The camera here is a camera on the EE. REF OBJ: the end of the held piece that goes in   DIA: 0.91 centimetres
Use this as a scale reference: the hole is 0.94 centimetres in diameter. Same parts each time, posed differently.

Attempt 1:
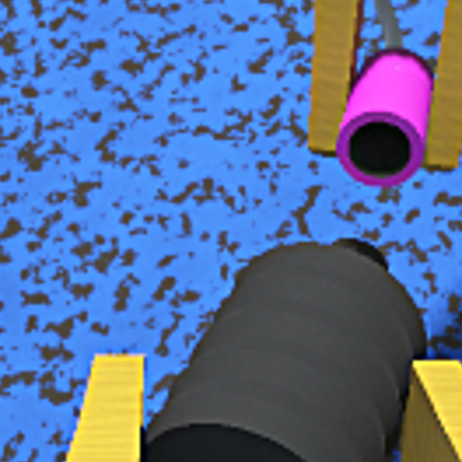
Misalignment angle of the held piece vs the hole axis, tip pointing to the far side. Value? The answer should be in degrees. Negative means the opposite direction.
-2
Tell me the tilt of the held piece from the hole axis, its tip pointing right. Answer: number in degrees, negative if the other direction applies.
7
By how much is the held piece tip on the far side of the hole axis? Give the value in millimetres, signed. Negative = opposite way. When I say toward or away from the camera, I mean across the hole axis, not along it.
4.0
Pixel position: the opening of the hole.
(379, 149)

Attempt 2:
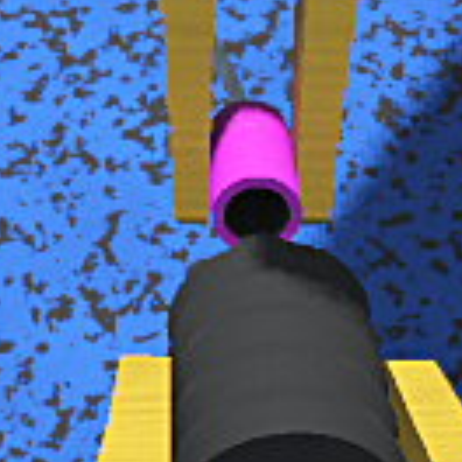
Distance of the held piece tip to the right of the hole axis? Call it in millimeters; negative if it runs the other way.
0.0
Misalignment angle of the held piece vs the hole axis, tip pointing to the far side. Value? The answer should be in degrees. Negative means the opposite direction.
0
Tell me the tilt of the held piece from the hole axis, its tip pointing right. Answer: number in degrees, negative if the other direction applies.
0
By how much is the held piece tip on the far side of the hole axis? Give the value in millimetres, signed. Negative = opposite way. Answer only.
0.0
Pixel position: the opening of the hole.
(256, 215)

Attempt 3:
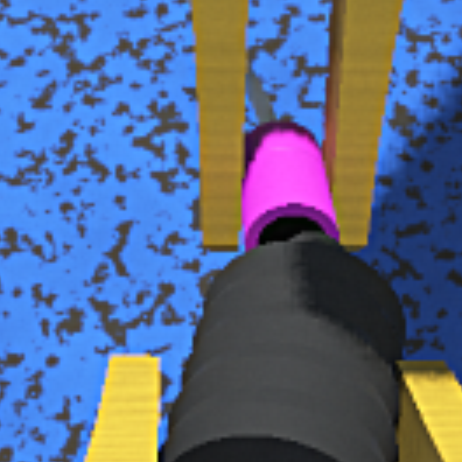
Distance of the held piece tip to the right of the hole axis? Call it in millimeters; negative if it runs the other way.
2.7
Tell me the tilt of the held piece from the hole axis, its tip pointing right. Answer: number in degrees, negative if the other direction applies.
12
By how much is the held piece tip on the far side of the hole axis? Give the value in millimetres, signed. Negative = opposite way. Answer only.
0.6
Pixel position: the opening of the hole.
(292, 244)

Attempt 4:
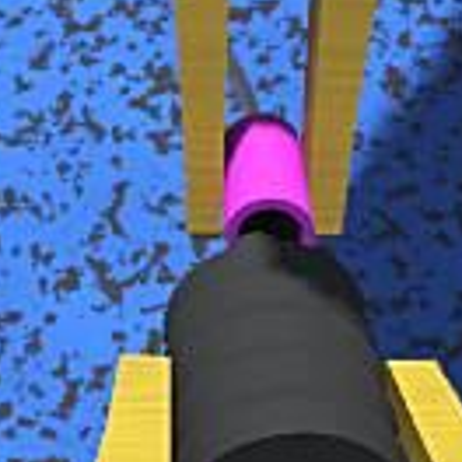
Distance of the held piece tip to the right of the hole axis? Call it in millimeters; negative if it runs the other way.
-2.2
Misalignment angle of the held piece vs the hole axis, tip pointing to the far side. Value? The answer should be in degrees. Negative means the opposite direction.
3
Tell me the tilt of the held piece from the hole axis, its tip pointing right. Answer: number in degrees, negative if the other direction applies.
-2
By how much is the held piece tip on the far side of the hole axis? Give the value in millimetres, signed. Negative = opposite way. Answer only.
-4.6
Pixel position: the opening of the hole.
(269, 235)
